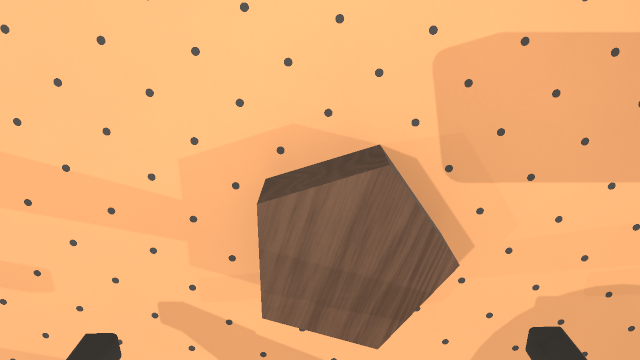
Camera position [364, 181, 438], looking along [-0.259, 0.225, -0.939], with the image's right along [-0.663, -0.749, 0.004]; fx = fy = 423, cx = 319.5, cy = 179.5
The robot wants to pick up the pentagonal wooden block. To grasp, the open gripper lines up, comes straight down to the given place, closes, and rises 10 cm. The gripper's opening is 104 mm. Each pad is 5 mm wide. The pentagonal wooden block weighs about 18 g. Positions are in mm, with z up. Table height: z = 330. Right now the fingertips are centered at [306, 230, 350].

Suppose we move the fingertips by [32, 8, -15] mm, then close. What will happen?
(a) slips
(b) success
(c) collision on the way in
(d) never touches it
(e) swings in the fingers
c

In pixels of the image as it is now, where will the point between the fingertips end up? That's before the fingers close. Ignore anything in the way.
[223, 248]

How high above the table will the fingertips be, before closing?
5 mm

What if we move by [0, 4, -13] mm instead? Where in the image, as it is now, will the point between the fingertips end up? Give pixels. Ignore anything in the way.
[312, 316]

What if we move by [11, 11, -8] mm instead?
[265, 318]
